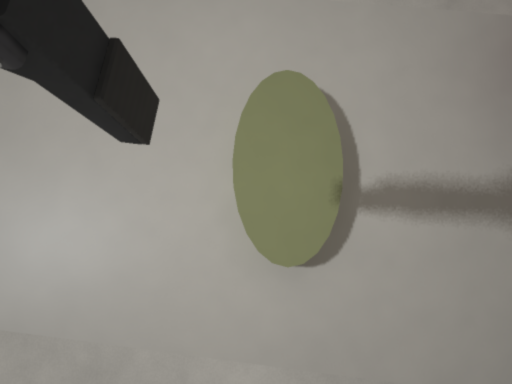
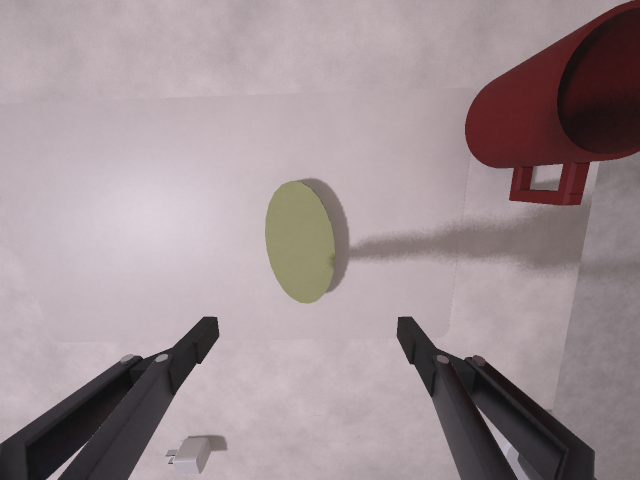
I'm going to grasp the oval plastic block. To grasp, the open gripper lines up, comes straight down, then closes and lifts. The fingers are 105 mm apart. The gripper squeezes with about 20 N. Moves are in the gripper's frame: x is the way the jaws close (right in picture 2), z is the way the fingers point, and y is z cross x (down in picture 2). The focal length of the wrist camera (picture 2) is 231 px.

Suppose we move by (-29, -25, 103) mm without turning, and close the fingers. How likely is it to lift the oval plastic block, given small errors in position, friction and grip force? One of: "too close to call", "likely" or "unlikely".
likely

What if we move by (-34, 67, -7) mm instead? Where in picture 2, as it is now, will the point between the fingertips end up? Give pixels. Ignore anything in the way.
(255, 426)

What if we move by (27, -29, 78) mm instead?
(342, 244)
